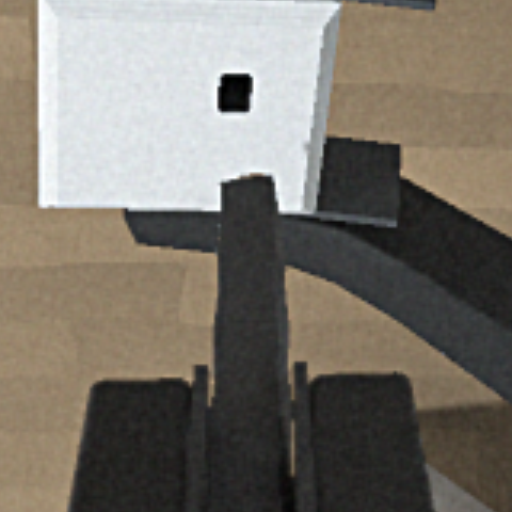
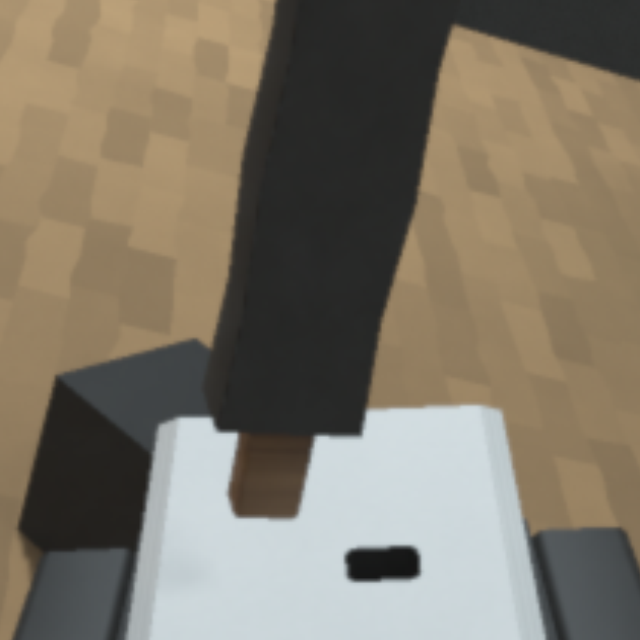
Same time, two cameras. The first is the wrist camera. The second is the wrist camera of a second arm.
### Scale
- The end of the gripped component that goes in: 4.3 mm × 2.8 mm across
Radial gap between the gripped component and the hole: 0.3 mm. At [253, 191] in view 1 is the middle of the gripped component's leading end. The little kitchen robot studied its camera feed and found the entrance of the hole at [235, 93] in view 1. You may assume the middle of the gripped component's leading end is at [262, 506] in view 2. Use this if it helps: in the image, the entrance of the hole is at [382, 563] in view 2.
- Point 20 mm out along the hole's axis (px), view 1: [246, 209]
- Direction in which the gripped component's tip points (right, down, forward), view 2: [-0.21, 0.87, 0.45]

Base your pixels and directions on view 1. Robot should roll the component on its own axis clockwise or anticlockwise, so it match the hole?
clockwise

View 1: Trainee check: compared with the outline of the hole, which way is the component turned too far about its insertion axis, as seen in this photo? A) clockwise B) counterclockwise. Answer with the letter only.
B

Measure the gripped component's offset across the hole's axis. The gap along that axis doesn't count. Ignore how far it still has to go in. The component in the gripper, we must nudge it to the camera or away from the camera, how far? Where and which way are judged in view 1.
To the camera, 8 mm.

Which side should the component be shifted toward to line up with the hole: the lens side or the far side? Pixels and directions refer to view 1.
the lens side
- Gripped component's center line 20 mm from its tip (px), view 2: [320, 218]

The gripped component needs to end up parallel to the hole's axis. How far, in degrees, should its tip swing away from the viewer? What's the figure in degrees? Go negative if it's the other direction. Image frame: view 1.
-13.9
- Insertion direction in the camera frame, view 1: [-0.10, -0.62, 0.78]
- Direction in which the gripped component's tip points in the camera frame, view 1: [-0.04, -0.41, 0.91]

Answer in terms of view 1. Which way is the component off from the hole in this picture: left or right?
right
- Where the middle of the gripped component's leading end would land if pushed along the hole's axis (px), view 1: [249, 153]
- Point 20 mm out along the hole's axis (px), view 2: [375, 306]
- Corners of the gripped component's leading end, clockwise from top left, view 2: [225, 493], [290, 495], [299, 520], [233, 518]
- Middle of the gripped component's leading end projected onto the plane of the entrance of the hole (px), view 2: [269, 589]
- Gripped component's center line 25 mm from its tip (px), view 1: [253, 301]

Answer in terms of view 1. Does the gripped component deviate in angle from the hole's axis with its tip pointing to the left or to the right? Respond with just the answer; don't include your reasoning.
Right

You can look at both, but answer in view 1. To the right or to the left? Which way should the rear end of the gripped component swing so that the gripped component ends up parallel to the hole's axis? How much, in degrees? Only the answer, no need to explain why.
2.5° right
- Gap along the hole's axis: 7 mm
